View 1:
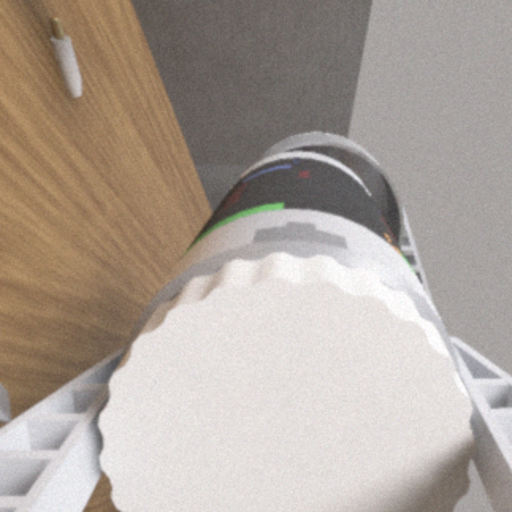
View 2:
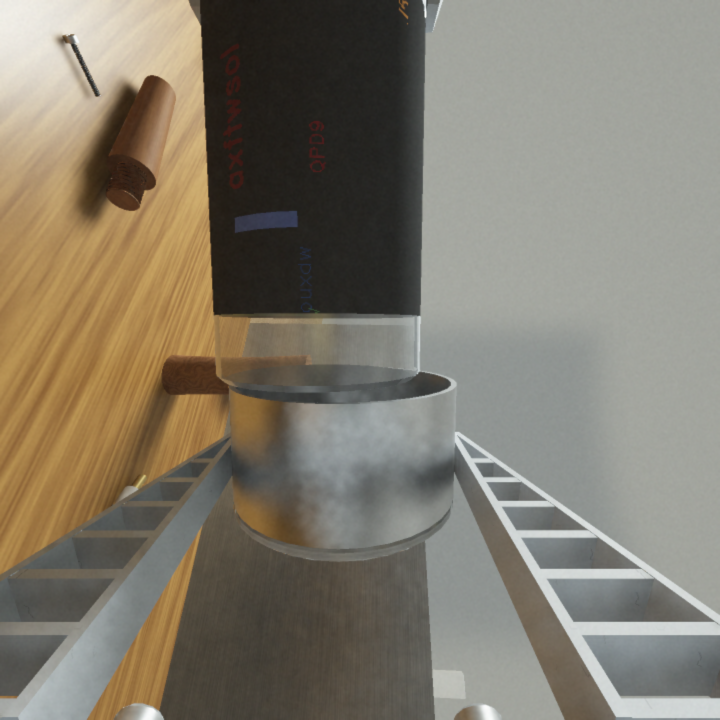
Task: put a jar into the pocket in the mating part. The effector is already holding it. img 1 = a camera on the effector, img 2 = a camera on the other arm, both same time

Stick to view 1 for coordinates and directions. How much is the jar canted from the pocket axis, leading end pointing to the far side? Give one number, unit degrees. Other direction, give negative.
0
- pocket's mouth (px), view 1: (317, 228)
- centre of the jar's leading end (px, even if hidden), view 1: (298, 229)
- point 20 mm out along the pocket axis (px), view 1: (318, 241)
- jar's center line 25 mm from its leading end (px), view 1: (297, 246)
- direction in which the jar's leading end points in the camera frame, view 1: [0.01, -0.26, 0.96]
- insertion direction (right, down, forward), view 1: [0.01, -0.26, 0.96]
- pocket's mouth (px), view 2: (344, 379)
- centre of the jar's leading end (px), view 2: (321, 374)
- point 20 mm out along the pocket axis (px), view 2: (344, 318)
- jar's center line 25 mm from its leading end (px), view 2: (320, 298)
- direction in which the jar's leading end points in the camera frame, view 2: [0.00, 0.99, 0.10]
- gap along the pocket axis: 1.5 mm
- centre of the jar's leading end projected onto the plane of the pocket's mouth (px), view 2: (321, 379)
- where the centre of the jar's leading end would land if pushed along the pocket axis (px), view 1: (298, 228)
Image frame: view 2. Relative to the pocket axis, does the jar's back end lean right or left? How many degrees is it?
0°
